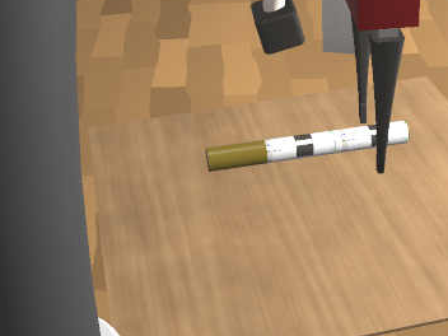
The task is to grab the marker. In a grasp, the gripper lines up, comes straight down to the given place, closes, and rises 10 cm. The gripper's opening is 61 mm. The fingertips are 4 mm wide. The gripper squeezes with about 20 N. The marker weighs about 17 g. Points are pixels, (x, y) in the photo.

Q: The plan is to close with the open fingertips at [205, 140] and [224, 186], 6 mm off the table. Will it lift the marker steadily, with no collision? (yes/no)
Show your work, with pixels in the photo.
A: Way in: clear.
The fingers overlap it by 10 mm from their tips.
Width at the pads: 15 mm
Once gripped, the pads press on it head-on.
Weight: about 17 g
Center of mass: [307, 145], 65 mm horizontally from the middle of where it's gripped
The pads can hold that.
Answer: yes
